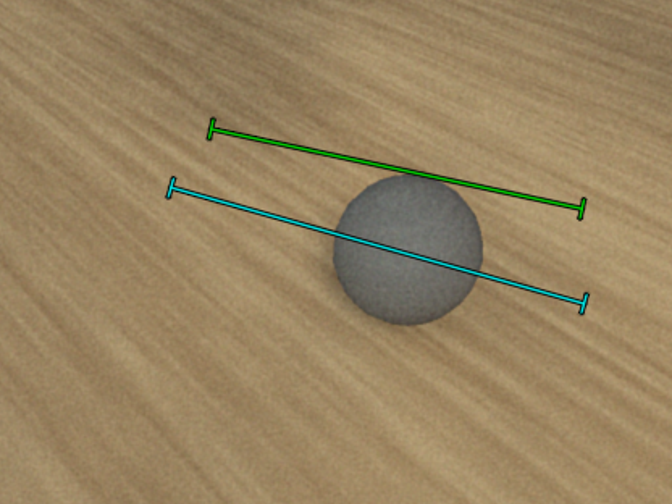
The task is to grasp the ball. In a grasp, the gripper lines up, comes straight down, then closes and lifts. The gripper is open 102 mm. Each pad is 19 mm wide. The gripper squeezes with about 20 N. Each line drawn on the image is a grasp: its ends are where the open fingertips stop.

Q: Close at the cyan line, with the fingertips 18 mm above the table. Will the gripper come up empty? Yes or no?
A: No
